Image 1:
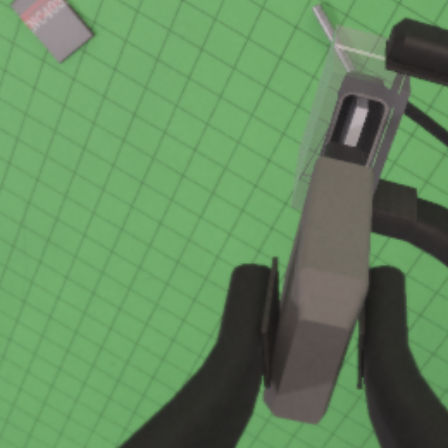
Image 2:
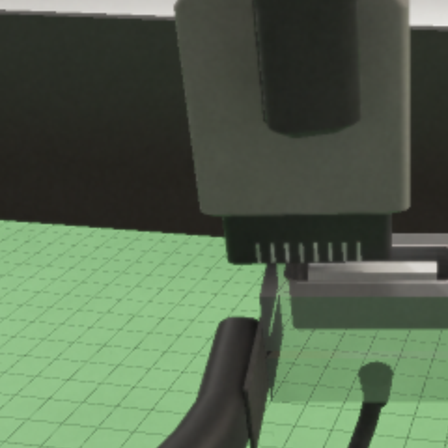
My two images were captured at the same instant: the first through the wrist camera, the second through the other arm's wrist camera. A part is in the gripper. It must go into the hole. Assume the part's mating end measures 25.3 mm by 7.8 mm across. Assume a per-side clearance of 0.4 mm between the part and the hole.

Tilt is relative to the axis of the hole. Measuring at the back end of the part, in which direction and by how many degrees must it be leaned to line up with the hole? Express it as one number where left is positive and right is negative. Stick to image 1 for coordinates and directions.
-2°
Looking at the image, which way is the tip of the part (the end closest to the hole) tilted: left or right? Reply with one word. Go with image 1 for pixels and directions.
right
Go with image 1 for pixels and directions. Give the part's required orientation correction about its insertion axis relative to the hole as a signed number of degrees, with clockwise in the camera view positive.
2°
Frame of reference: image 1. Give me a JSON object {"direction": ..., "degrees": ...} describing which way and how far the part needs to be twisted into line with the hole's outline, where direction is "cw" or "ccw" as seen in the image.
{"direction": "cw", "degrees": 2}
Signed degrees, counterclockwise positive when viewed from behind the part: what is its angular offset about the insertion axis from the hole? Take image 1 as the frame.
+2
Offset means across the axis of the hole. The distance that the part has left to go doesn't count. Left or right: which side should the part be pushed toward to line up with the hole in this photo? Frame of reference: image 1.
right
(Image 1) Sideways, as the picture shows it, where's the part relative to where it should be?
Too far left
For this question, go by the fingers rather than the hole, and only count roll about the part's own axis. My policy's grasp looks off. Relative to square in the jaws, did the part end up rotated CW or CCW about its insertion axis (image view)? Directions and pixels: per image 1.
CW
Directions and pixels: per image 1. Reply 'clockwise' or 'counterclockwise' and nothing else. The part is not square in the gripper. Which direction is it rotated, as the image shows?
clockwise
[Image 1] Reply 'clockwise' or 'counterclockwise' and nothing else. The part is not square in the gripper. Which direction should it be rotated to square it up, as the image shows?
counterclockwise
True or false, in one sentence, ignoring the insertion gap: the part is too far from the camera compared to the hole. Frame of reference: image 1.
True, it is too far from the camera.
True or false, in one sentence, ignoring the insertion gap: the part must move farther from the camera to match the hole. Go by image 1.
False, it must not move farther from the camera.
